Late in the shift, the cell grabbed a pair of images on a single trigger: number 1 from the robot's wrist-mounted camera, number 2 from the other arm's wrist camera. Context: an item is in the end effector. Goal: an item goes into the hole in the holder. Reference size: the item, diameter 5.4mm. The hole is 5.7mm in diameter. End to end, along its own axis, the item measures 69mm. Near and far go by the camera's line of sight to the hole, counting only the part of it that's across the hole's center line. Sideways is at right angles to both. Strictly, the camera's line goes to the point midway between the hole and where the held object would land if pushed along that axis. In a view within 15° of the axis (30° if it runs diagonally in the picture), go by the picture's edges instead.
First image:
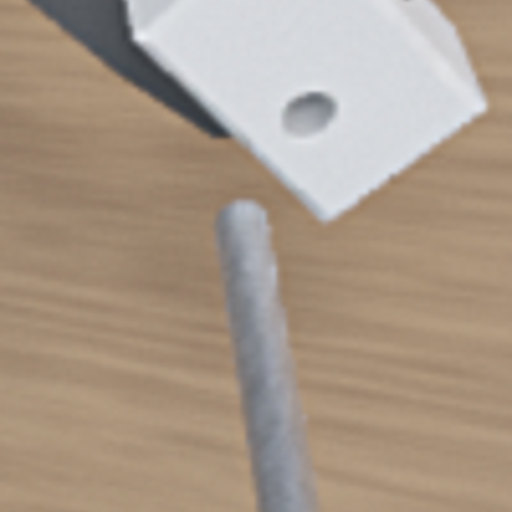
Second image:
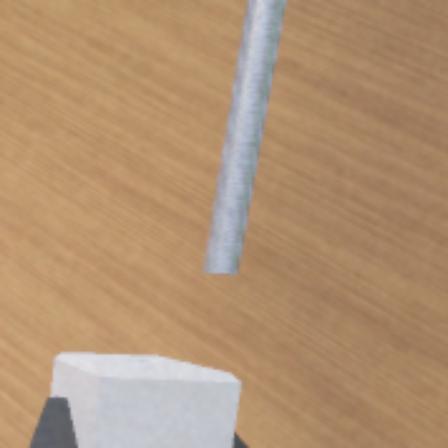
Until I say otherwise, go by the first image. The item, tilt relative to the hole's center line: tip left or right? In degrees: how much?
2° right
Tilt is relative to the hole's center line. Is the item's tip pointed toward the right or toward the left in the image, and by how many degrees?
Toward the right, 2°
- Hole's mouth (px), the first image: (308, 116)
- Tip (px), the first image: (239, 222)
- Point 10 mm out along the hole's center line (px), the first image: (324, 170)
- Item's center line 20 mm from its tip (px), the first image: (260, 345)
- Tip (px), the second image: (219, 273)
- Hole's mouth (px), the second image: (148, 360)
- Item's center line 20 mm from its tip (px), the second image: (242, 142)
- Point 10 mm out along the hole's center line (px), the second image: (154, 301)
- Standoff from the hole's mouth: 15 mm
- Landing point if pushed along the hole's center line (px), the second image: (207, 364)
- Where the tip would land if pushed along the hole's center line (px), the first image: (220, 142)
